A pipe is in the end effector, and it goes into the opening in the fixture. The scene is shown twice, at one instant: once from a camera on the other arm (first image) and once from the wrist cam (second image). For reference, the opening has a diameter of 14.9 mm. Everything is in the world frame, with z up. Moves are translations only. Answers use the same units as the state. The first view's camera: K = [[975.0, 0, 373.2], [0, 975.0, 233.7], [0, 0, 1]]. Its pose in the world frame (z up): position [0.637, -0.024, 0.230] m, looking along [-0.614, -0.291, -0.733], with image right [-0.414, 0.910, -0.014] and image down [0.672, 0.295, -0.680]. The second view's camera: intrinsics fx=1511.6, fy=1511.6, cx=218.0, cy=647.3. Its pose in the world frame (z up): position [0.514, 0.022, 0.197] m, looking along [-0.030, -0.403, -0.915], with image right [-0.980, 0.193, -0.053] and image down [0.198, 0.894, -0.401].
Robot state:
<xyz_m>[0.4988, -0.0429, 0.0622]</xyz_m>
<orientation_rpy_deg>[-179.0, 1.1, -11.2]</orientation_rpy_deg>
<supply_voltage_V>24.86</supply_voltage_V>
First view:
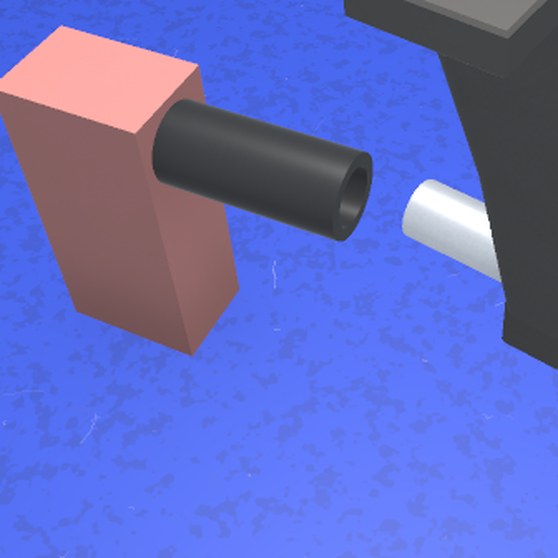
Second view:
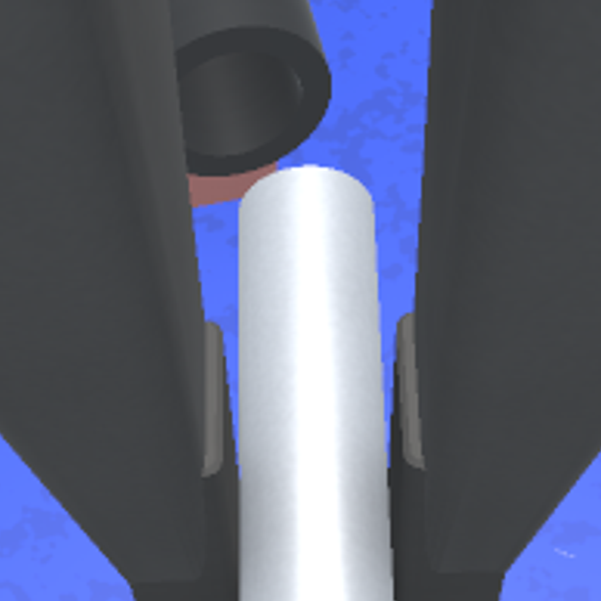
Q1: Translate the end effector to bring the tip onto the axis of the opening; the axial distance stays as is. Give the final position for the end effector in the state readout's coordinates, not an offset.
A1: [0.5035, -0.0429, 0.0641]
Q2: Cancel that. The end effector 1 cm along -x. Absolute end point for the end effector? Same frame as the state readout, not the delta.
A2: [0.4888, -0.0429, 0.0622]
